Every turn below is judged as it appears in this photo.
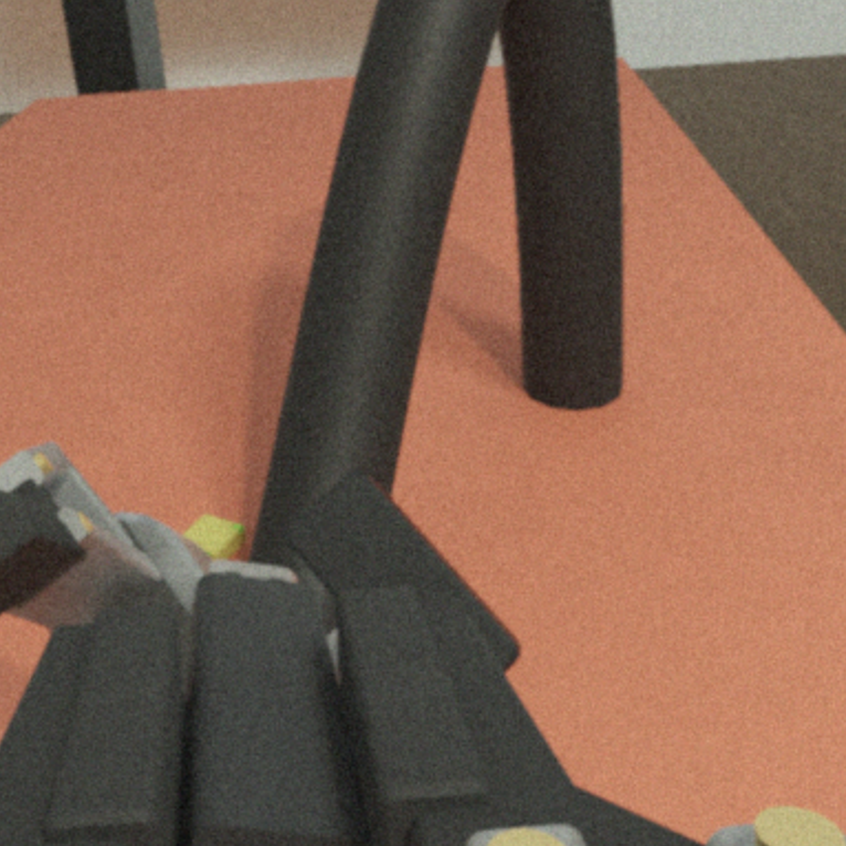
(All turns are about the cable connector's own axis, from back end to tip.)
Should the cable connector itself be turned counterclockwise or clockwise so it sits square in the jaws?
counterclockwise

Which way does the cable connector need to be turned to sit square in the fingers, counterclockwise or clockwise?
counterclockwise
